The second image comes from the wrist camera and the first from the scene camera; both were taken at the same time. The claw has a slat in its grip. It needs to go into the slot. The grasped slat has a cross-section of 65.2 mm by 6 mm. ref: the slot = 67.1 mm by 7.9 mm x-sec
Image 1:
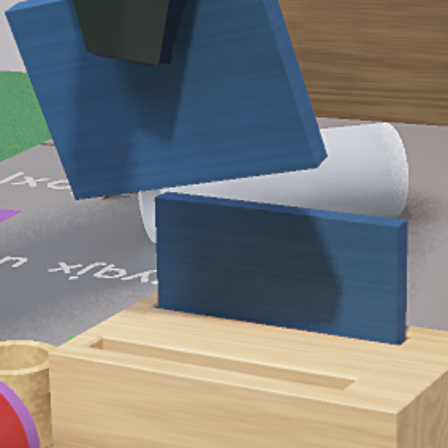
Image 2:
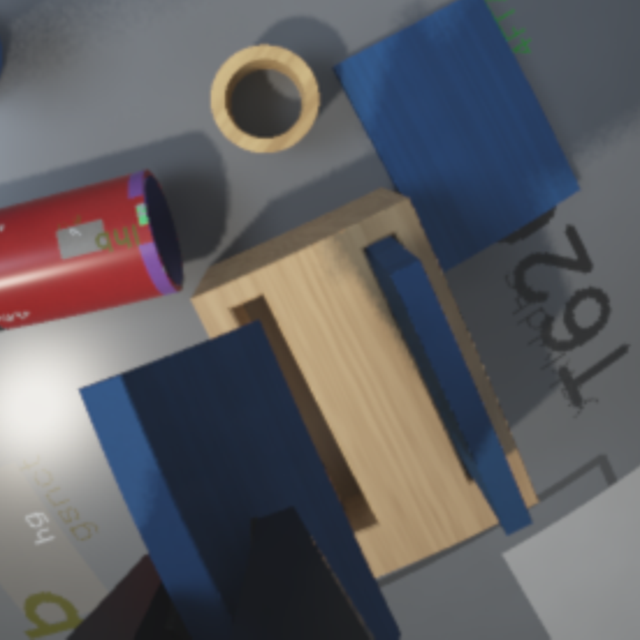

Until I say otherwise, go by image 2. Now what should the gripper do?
Tilt the slat's tail end 16° to the right and 9° further from the camera, pivoting on its leading end. Shift the slat 5.5 mm further from the camera. Then slide it straight in.
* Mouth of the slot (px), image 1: (216, 361)
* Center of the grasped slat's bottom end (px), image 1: (197, 179)
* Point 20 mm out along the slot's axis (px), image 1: (215, 278)
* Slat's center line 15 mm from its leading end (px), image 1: (175, 119)
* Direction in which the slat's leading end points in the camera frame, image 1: [0.32, 0.87, 0.36]
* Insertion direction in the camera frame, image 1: [0.03, 0.95, 0.31]
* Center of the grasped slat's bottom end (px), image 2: (317, 492)
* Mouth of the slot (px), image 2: (309, 425)
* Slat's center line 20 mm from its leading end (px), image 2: (285, 540)
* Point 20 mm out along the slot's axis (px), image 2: (313, 463)
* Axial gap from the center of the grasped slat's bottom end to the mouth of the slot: 42.4 mm
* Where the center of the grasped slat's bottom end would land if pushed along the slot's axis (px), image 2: (307, 404)
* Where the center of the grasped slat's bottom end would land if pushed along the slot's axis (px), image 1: (201, 355)
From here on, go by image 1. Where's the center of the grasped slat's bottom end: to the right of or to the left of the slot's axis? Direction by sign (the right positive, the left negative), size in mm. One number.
-3.6
